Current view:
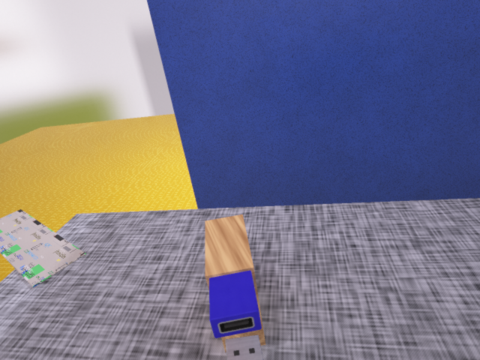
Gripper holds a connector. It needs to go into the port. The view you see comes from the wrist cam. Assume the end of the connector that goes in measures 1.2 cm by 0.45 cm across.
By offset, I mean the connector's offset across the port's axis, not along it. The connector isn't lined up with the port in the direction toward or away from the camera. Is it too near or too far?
Too near
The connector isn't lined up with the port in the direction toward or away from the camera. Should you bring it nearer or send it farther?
Farther
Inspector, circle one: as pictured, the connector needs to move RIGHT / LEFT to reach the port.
Left
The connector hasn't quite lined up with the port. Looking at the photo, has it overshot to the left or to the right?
It has overshot to the right.
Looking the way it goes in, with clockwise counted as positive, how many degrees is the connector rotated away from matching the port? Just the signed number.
+7
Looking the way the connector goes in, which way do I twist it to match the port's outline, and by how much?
Counterclockwise, 7°
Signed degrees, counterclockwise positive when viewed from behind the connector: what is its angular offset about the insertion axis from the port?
-7
